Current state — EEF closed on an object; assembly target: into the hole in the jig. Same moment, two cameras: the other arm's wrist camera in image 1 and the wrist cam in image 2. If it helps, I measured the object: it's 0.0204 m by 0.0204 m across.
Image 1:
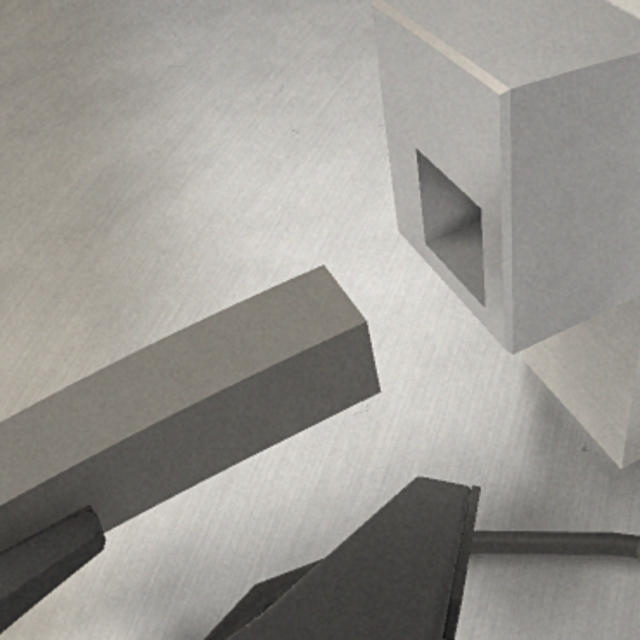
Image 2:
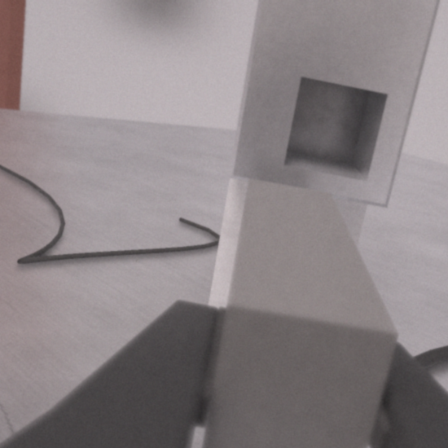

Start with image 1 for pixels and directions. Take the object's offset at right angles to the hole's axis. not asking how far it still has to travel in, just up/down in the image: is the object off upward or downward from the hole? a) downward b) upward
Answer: a
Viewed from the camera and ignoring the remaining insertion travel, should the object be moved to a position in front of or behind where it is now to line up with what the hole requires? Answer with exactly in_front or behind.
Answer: in_front
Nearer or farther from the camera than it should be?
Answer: farther
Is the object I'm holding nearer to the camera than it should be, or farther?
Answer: It's farther than it should be.
